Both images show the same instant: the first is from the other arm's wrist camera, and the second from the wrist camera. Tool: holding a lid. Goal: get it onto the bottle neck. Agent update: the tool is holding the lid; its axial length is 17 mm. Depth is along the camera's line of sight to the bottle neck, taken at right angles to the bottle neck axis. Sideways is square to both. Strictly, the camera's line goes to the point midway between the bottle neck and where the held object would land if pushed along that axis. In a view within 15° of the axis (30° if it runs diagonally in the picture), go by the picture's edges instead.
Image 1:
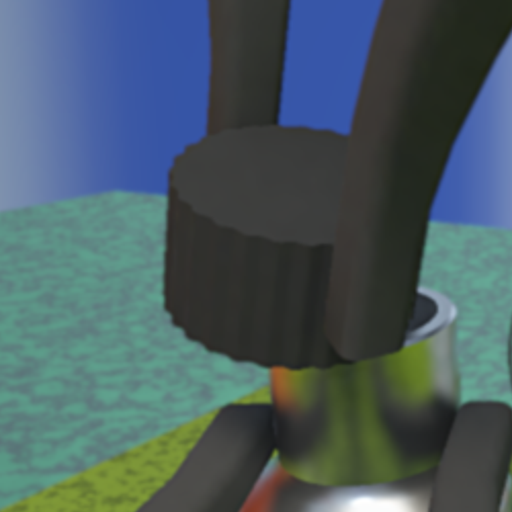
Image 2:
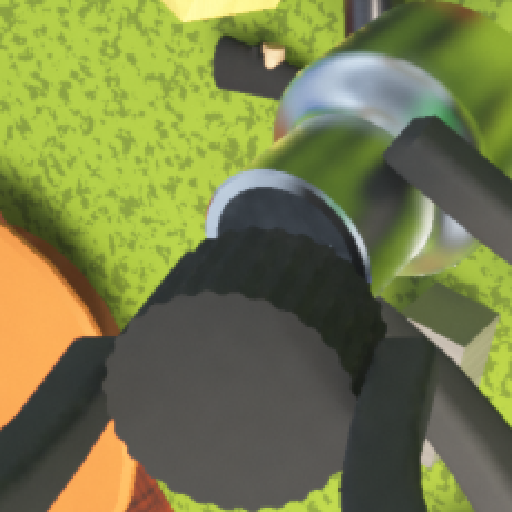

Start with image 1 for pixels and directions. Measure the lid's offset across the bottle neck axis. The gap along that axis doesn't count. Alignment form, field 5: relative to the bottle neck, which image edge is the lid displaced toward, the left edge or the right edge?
Left edge

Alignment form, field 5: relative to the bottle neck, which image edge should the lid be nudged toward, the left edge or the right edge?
Right edge

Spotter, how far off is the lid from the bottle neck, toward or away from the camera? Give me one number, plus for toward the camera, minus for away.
+3.2 mm

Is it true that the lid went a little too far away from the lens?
No

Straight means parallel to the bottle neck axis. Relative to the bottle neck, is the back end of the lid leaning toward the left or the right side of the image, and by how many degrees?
Toward the right side, 11 degrees

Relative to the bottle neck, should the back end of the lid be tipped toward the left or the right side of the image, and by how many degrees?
Toward the left side, 11 degrees

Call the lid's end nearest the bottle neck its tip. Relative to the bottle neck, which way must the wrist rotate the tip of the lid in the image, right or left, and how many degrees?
Right, 11 degrees

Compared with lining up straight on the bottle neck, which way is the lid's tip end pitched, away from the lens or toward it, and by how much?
Away from the lens, 14°

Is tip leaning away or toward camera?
away

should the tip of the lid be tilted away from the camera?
no
